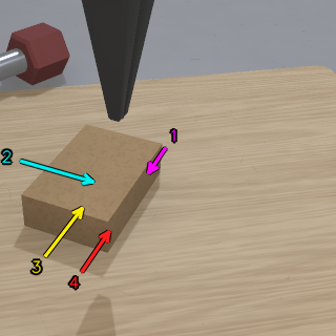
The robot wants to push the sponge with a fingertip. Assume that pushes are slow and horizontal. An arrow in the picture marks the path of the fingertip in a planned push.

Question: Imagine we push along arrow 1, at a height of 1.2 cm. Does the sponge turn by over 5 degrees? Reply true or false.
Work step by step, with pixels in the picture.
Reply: The push goes from (165, 148) to (149, 172).
In the picture, it goes mostly down.
The center of mass is at (96, 183).
The push's line passes right of the center of mass.
Pushing down, right of the center of mass, turns it clockwise.
Answer: true
